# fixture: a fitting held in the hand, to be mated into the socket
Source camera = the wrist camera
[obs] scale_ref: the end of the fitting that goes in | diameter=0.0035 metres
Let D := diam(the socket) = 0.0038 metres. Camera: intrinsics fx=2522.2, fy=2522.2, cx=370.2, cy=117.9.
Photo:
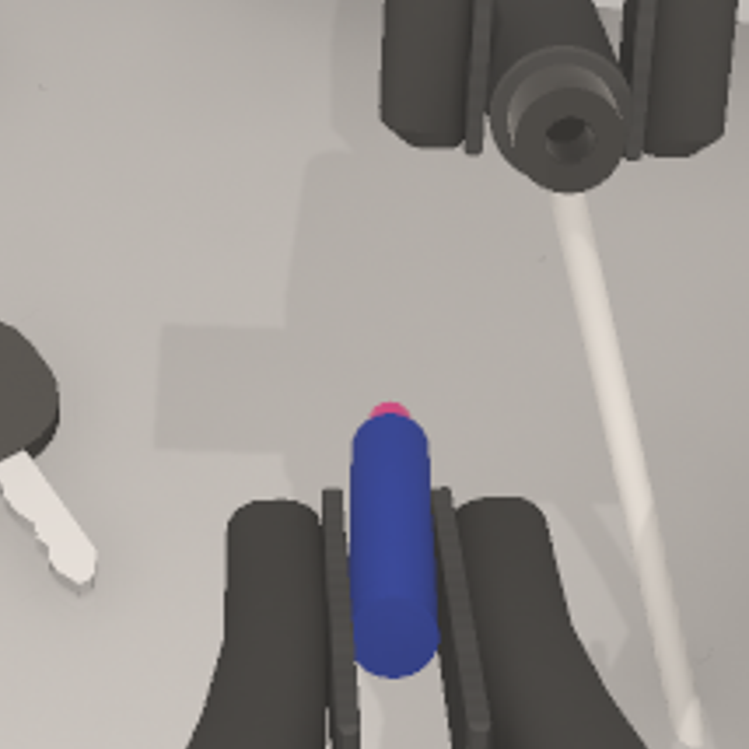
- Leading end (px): (389, 420)
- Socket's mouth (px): (569, 141)
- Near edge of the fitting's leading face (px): (386, 401)
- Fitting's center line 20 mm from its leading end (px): (391, 533)
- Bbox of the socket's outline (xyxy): [545, 118, 593, 163]
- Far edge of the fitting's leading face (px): (393, 439)
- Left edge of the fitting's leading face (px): (368, 423)
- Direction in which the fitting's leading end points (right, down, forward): [0.00, -0.30, 0.95]
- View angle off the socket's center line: 19°
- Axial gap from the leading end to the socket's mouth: 1.2 mm
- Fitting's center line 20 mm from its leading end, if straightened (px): (398, 533)
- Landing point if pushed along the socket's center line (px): (389, 414)
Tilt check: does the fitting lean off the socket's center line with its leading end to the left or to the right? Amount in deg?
1° right
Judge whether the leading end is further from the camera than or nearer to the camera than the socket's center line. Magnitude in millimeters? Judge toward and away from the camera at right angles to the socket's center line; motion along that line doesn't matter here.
20.7 mm further
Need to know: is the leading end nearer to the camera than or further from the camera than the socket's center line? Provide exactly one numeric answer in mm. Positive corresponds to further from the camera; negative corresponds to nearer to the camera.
20.7
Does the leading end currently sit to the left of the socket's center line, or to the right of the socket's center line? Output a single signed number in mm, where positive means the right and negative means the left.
-18.2
